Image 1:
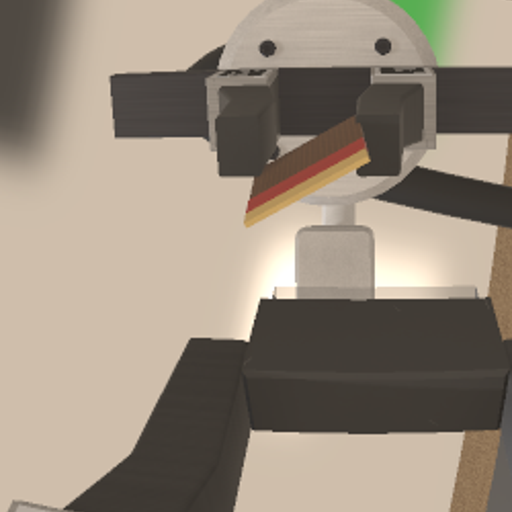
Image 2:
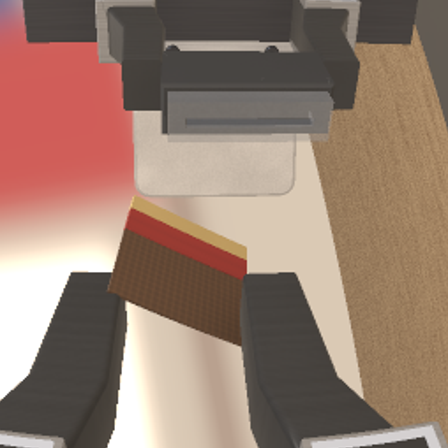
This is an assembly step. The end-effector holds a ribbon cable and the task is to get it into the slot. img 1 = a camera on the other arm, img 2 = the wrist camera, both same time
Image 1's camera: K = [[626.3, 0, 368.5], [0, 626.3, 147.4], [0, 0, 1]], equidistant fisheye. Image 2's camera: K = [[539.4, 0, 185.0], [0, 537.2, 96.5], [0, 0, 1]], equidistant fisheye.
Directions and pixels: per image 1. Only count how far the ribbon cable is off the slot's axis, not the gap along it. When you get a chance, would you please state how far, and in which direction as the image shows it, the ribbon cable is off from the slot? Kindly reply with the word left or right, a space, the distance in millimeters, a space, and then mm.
left 14 mm

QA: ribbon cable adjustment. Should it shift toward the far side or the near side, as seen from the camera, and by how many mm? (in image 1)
Far side, 15 mm

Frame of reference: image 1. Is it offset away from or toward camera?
Toward

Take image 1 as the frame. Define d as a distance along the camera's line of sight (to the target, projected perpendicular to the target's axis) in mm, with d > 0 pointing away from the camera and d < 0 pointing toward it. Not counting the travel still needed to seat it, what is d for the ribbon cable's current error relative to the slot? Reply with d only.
-15

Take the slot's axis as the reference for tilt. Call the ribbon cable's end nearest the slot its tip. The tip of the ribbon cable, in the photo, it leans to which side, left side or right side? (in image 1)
right
